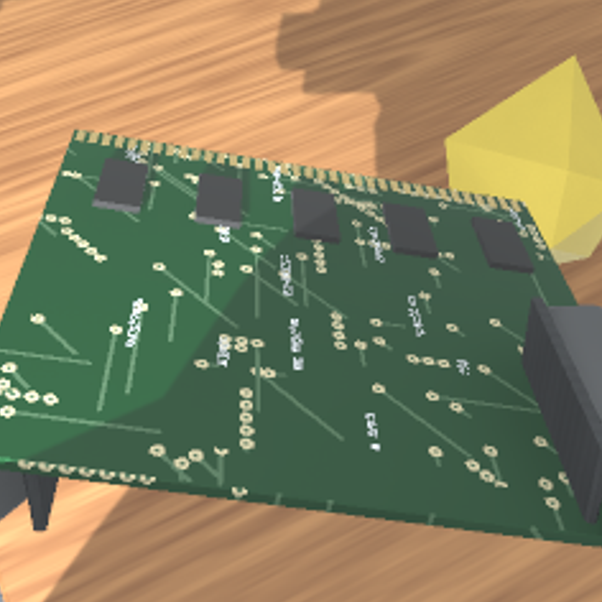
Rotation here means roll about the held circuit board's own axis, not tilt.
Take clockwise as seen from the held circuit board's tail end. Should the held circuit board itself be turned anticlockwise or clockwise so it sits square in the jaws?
Anticlockwise
